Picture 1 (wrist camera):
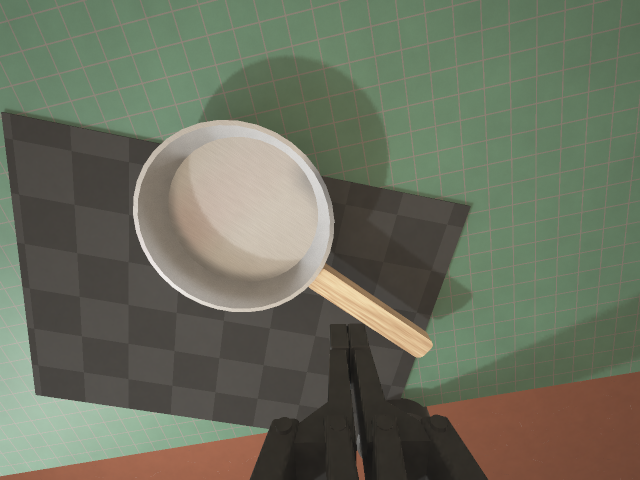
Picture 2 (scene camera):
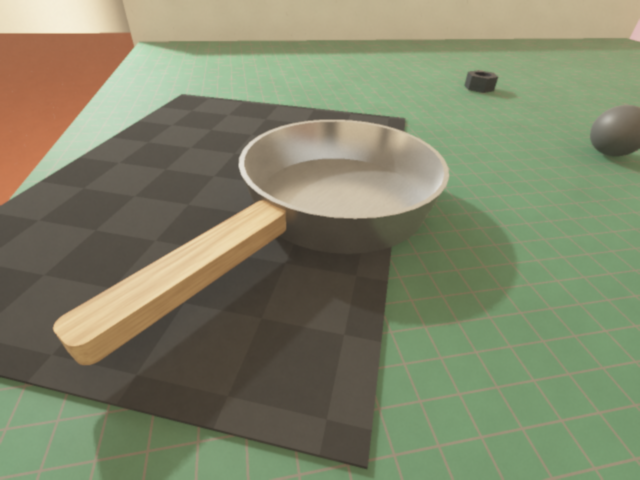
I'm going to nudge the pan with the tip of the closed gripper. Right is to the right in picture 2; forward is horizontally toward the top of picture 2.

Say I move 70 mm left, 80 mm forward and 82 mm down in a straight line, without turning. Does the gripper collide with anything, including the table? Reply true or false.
false
